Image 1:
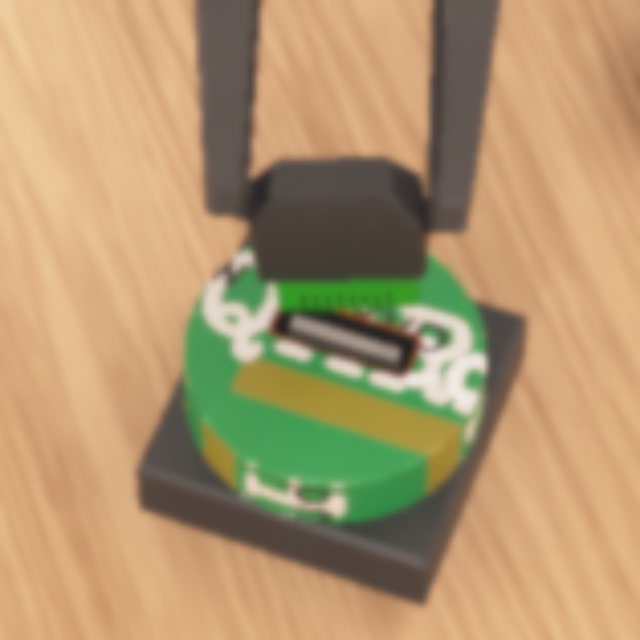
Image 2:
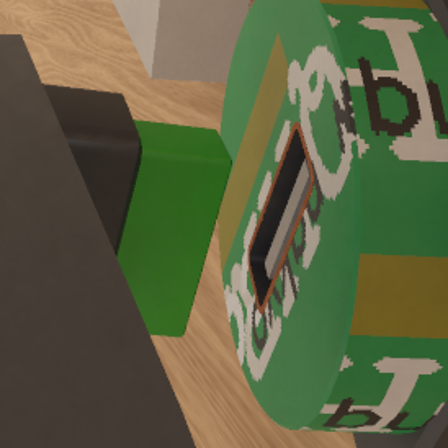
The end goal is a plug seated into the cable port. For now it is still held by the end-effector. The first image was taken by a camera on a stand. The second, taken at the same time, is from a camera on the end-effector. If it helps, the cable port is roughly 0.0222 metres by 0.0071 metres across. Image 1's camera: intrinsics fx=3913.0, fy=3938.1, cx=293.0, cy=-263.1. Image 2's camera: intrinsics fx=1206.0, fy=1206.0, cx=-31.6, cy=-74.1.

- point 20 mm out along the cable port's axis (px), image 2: [91, 212]
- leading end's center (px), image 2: [199, 234]
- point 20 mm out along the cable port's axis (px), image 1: [344, 263]
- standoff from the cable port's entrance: 8.8 mm
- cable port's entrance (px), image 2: [278, 220]
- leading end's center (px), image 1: [349, 291]
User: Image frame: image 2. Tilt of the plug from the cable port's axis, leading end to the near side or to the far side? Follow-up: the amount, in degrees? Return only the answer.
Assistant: 5 degrees to the far side
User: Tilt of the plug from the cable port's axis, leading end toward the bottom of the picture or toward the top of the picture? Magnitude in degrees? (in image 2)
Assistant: 3 degrees down
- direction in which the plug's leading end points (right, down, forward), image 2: [0.98, 0.14, 0.12]
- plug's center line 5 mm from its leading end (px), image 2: [153, 229]
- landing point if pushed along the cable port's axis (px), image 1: [349, 323]
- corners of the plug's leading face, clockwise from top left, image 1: [279, 274], [421, 271], [419, 308], [277, 311]
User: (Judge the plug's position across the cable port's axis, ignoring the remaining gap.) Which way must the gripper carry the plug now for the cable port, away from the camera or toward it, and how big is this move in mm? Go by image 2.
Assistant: Away from the camera, 1.6 mm.
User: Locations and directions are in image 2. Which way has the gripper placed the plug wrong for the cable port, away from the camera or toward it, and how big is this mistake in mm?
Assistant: Toward the camera, 1.6 mm.
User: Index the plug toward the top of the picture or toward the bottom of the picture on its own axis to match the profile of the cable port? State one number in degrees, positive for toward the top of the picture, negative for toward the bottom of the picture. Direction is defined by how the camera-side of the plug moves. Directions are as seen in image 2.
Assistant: -18
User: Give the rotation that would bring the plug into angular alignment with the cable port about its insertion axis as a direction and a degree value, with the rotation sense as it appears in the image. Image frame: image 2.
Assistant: clockwise 18 deg
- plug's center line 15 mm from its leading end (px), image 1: [339, 233]
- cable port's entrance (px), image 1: [345, 335]
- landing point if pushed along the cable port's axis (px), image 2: [283, 238]
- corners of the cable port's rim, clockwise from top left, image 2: [297, 124], [312, 179], [260, 310], [248, 256]
